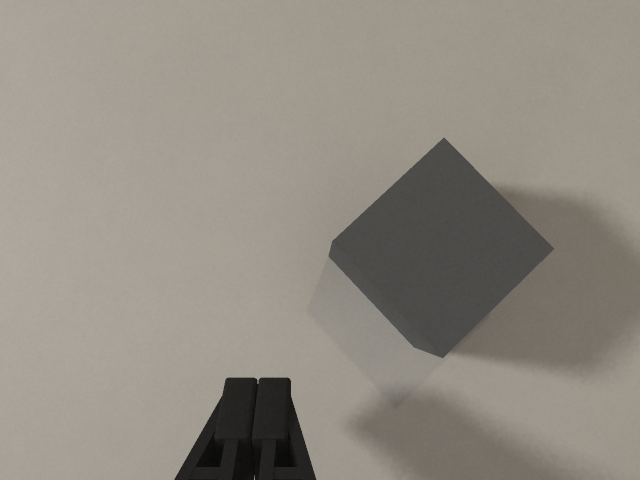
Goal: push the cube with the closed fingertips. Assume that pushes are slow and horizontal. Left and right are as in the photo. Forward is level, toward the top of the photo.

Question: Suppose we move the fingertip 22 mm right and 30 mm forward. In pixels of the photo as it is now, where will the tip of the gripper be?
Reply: [366, 253]

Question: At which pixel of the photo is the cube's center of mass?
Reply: [427, 253]

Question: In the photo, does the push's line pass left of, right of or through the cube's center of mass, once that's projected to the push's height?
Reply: Left of it

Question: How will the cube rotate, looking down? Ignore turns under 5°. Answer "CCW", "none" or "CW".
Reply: CW

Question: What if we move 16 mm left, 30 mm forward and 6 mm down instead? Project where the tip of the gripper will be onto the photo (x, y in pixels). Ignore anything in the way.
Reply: [190, 253]
